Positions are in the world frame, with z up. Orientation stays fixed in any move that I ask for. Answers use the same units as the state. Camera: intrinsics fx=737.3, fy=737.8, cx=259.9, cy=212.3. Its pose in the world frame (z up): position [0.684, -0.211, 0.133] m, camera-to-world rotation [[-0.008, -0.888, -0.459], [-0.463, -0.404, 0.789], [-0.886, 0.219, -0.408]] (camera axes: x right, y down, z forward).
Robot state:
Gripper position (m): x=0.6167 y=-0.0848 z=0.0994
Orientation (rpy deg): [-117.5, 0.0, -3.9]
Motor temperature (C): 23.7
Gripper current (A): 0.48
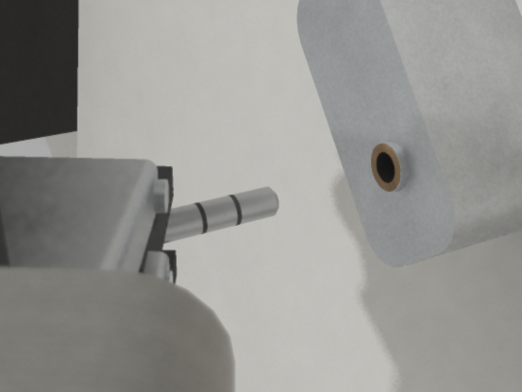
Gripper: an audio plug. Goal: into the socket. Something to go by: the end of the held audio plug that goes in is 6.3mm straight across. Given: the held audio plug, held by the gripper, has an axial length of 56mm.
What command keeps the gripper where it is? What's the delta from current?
x=0.0000 y=0.0000 z=0.0000
